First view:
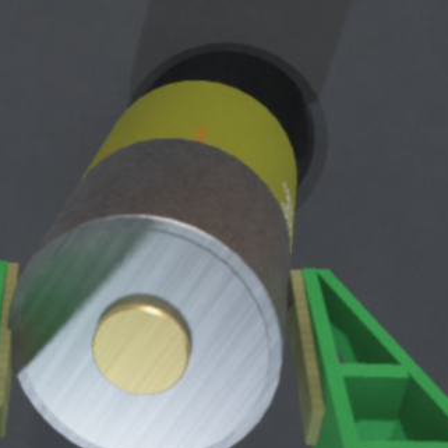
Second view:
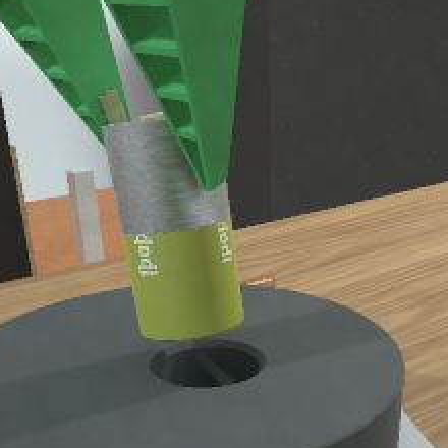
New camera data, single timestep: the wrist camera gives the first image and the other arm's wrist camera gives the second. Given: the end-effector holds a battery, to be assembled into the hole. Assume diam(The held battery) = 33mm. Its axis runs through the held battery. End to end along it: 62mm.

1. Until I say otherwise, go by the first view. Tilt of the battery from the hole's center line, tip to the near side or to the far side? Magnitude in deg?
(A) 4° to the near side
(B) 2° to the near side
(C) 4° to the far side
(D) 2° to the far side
D
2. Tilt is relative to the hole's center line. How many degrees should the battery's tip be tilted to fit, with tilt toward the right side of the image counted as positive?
-8°
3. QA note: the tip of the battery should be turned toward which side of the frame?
Left
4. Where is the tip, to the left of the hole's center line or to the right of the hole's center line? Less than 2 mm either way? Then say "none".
left
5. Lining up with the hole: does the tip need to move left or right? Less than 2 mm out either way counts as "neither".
right
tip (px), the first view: (198, 173)
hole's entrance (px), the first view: (223, 143)
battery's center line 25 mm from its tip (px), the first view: (180, 229)
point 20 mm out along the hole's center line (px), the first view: (231, 182)
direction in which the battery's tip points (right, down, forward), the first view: [0.19, -0.27, 0.95]
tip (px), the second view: (192, 325)
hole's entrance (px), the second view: (208, 361)
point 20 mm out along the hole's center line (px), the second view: (204, 302)
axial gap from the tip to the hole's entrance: 11.6 mm
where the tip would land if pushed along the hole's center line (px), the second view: (194, 359)
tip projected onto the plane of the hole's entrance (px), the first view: (196, 151)
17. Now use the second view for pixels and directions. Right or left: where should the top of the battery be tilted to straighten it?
right
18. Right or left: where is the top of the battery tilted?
left
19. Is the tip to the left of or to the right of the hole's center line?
left
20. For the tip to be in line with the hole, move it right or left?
right
